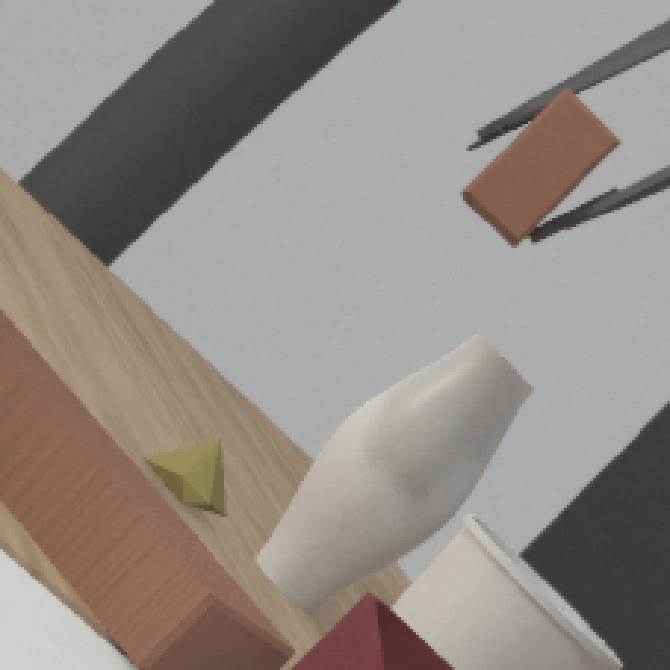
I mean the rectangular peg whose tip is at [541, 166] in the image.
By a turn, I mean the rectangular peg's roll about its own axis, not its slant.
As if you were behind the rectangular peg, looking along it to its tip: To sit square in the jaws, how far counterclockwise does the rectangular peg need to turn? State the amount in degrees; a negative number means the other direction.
+18.1

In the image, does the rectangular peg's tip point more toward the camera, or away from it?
toward

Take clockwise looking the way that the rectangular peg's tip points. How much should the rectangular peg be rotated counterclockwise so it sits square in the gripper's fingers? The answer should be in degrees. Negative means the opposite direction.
+18.1

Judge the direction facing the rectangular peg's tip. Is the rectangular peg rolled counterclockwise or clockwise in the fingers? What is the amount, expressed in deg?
counterclockwise, 18.1°

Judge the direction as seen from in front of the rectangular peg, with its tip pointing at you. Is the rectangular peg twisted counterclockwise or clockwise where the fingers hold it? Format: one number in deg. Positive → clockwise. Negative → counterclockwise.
-18.1
